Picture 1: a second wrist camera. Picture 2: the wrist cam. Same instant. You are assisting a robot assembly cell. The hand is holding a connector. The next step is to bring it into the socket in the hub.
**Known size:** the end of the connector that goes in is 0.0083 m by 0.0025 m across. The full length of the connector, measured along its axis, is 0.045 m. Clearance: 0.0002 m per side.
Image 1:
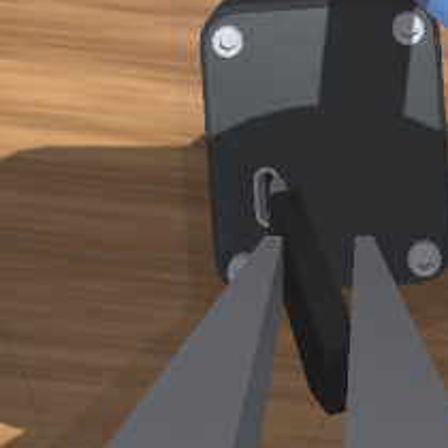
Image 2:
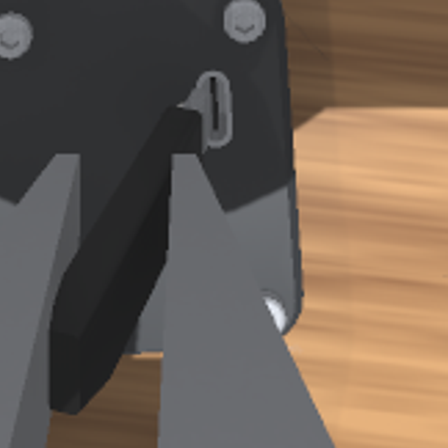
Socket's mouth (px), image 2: [214, 108]
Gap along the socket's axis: 1.8 mm
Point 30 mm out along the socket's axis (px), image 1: [237, 309]
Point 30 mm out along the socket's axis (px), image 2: [218, 254]
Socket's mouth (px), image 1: [267, 197]
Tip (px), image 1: [277, 201]

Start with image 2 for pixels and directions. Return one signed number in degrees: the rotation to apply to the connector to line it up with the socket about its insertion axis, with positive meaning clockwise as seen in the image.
-4

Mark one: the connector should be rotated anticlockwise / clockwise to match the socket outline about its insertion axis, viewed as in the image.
anticlockwise
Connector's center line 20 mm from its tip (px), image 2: [150, 208]
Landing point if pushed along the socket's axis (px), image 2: [200, 110]

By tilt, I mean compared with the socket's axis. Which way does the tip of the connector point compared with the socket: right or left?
Right

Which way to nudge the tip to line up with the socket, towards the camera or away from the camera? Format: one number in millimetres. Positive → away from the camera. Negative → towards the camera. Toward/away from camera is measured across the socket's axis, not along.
-0.2
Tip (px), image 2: [200, 117]
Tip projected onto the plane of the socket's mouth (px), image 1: [278, 195]

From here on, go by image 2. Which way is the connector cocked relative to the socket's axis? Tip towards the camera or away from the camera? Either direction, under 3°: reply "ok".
ok
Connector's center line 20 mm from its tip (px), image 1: [299, 265]

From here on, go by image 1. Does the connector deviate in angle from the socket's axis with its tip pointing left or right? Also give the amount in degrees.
16° left

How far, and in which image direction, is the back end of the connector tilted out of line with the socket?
16° to the right
